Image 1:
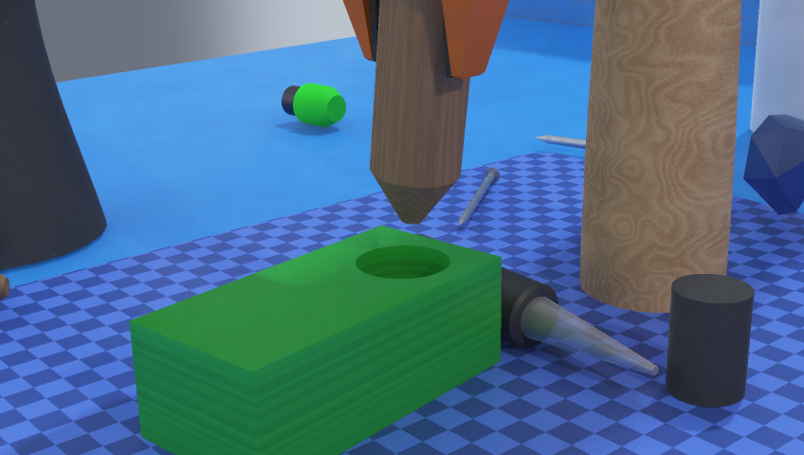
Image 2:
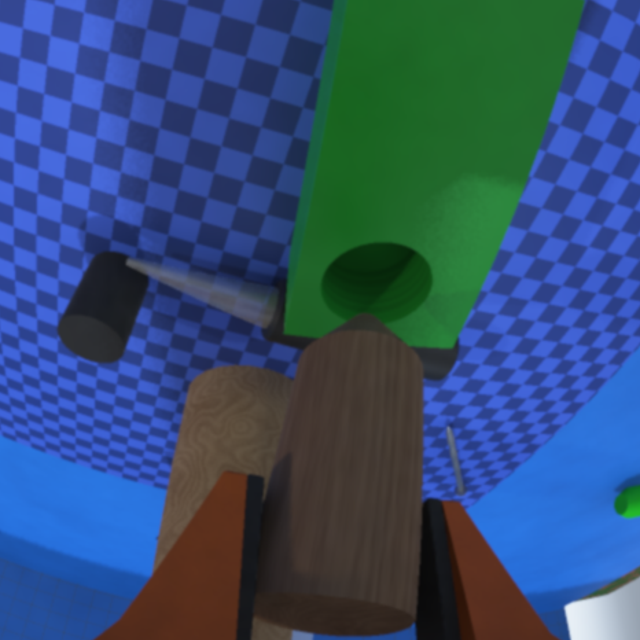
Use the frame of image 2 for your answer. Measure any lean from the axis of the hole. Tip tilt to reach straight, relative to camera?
4° toward the camera.
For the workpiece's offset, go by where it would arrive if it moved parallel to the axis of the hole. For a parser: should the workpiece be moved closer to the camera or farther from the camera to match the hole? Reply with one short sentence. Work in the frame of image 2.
It should be moved farther from the camera.
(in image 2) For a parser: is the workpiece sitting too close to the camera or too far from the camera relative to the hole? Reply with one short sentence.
It is too close to the camera.
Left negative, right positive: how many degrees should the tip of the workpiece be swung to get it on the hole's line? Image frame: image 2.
-7°
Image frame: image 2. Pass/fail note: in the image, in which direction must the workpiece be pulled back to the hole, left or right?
Right
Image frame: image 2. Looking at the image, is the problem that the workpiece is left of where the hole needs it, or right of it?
It's left of it.
